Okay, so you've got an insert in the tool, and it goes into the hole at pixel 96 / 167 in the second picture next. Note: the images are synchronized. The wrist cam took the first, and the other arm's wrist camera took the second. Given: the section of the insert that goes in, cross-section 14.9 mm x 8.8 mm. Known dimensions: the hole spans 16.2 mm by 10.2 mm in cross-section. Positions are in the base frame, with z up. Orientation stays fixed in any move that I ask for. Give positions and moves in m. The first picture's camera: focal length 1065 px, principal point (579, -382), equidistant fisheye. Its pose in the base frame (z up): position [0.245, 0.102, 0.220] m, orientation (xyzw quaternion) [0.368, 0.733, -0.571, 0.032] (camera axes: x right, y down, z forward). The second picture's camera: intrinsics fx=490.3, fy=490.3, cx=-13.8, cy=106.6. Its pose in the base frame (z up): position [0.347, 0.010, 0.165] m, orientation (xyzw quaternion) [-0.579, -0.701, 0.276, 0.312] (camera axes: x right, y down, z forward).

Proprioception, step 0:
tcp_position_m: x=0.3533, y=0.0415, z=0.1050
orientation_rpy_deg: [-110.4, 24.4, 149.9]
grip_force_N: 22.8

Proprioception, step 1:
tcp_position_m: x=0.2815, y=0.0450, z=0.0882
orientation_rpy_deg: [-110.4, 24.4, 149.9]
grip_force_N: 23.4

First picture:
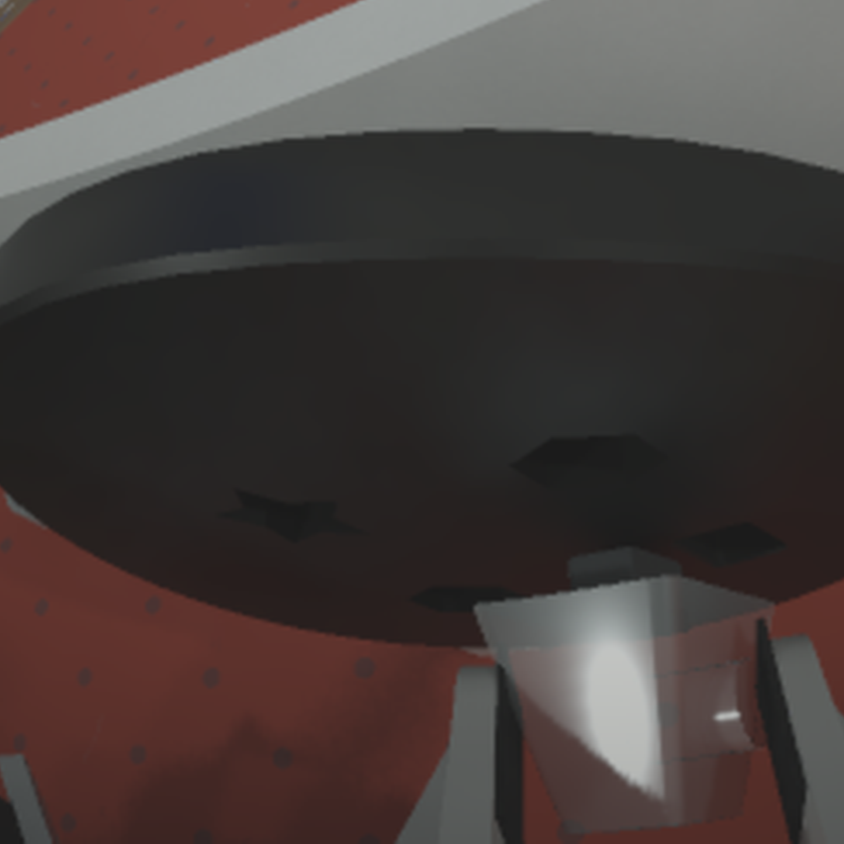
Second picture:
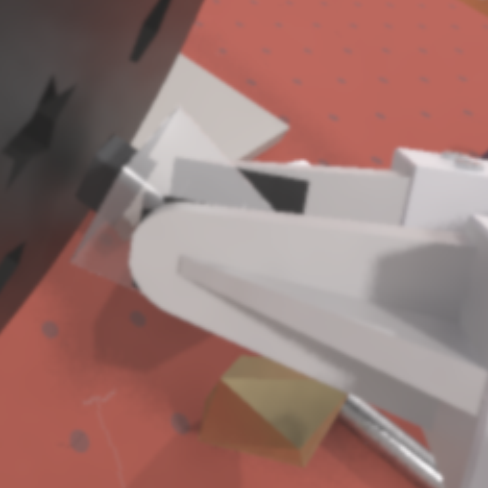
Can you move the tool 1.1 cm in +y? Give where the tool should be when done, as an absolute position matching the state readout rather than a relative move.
x=0.2815, y=0.0560, z=0.0882
